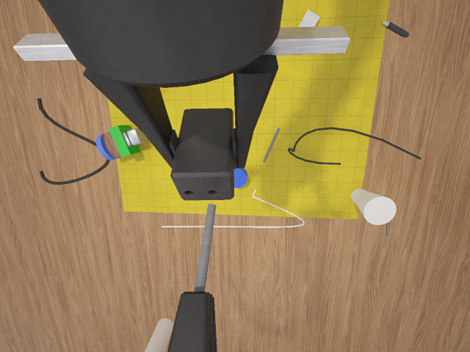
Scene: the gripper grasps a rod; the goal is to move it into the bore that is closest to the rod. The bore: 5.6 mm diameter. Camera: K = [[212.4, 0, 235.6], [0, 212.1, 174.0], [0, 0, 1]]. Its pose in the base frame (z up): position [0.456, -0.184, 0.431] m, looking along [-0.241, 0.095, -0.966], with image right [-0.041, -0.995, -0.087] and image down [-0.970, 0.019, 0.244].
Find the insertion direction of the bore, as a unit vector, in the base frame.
[0.66, 0.04, -0.75]
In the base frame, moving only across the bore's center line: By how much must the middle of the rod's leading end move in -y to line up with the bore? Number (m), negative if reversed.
0.000
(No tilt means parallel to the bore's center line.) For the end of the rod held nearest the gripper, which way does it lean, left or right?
left
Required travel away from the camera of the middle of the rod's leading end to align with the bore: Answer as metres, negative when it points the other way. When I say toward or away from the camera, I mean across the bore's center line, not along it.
0.000
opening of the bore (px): (212, 193)
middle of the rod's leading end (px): (212, 205)
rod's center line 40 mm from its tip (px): (201, 276)
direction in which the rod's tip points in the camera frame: [0.07, -0.84, 0.54]
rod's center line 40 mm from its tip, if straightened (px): (207, 276)
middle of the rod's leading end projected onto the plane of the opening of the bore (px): (212, 193)
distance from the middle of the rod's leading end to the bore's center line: 0.000 m
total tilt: 4.7 degrees
